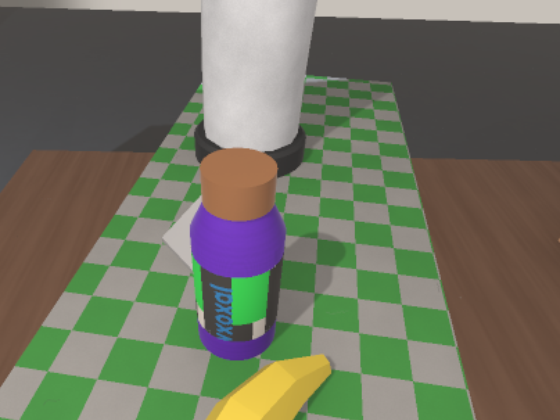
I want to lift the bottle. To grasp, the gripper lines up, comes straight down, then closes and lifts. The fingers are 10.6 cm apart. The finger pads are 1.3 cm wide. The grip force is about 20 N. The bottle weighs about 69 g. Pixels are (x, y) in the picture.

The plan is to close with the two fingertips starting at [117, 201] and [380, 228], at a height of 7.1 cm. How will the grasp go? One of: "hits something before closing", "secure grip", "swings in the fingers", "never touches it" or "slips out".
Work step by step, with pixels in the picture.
Way in: clear.
The fingers overlap it by 2.2 cm from their tips.
Width at the pads: 3.2 cm
Once gripped, the pads press on it about 25° from head-on.
Weight: about 69 g
Center of mass: [237, 269], 0.2 cm horizontally from the middle of where it's gripped
The pads can hold that.
Answer: secure grip
